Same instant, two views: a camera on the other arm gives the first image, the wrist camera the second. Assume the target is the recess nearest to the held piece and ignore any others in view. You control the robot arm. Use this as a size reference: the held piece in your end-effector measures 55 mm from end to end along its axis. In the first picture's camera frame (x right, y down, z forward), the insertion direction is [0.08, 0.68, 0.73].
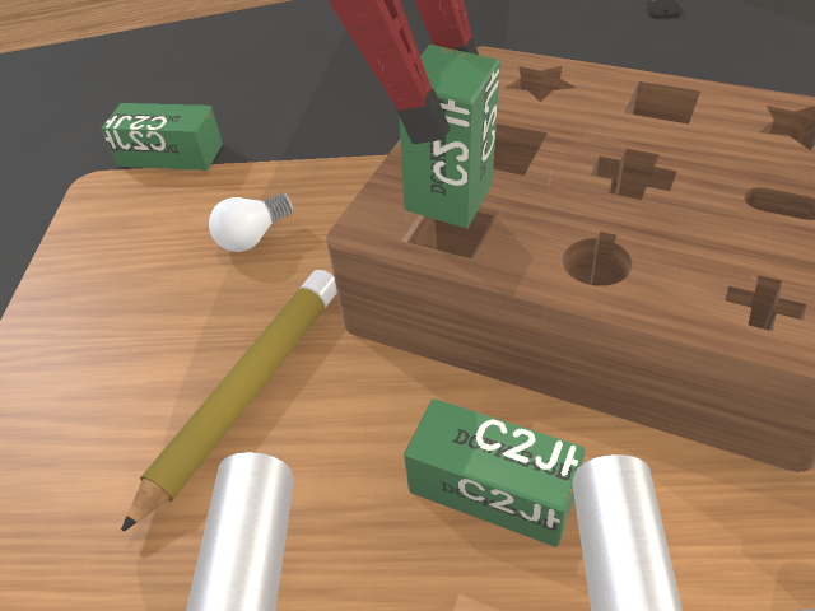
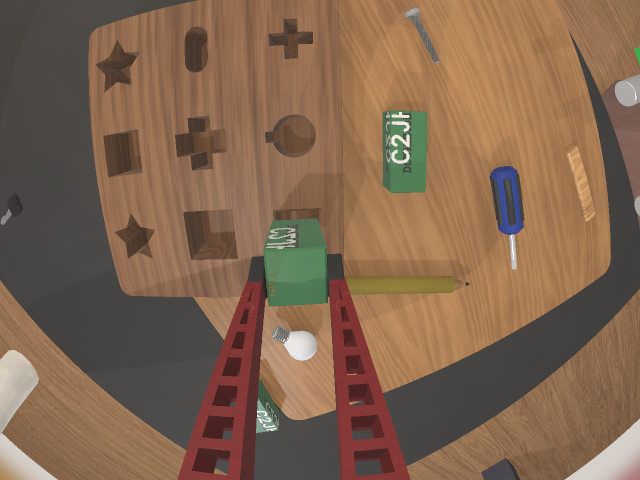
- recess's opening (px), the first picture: (451, 226)
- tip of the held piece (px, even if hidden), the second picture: (295, 240)
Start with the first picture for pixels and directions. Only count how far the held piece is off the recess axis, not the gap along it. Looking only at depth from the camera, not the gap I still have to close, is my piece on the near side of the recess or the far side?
It's on the far side.
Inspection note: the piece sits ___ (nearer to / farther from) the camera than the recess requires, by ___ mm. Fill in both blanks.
Farther from, 1.3 mm
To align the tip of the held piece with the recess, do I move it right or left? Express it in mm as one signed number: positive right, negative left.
0.5
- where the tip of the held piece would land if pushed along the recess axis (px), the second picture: (296, 233)
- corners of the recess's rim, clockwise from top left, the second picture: (275, 212), (319, 210), (320, 251), (278, 253)
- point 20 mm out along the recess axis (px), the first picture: (449, 184)
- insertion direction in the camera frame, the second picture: [-0.02, -0.34, 0.94]
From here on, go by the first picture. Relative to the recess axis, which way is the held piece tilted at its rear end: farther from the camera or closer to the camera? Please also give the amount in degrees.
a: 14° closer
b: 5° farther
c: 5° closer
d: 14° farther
c
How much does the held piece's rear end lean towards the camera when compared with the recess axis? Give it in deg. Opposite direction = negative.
5
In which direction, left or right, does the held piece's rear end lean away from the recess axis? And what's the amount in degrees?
right, 2°
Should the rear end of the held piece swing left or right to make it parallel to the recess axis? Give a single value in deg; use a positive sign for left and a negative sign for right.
2
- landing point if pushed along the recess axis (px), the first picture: (449, 223)
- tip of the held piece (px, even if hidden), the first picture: (448, 199)
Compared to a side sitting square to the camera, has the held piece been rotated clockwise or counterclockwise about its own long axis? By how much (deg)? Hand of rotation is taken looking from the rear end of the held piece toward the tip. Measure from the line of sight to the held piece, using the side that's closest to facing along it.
clockwise, 22°
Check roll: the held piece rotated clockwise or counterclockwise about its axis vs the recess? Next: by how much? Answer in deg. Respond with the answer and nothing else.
0°
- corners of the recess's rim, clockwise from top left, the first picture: (433, 198), (494, 212), (470, 255), (406, 239)
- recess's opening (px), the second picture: (298, 232)
